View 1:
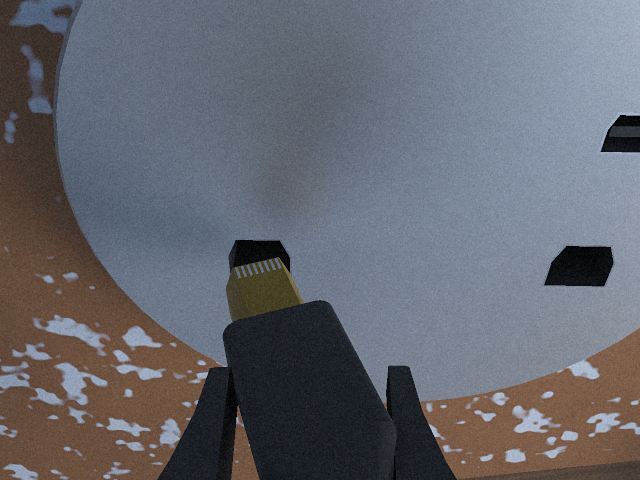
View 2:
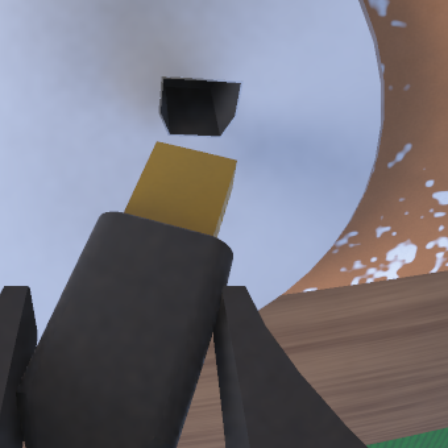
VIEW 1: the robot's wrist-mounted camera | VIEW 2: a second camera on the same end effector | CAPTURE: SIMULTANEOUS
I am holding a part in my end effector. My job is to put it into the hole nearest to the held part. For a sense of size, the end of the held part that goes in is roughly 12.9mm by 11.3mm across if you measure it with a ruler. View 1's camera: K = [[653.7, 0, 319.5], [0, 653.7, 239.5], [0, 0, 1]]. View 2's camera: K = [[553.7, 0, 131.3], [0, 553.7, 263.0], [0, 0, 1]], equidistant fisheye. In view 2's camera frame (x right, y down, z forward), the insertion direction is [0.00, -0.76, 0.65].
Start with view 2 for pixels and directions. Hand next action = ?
Swing the part's back end 20 degrees right and 3 degrees to the near side, pivoting on its tip. Turn it 2 degrees clockwise, as seen from its back end. Shift the part 2.3 mm right and 4.4 mm to the near side. Then slide it straight in.
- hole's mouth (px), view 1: (259, 260)
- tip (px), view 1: (258, 284)
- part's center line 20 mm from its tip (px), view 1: (285, 352)
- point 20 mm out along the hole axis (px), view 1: (249, 331)
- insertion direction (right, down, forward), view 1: [0.02, -0.65, 0.76]
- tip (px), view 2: (194, 174)
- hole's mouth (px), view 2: (198, 108)
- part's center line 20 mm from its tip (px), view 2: (157, 272)
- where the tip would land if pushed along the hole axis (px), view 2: (188, 130)
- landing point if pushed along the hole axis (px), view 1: (263, 243)
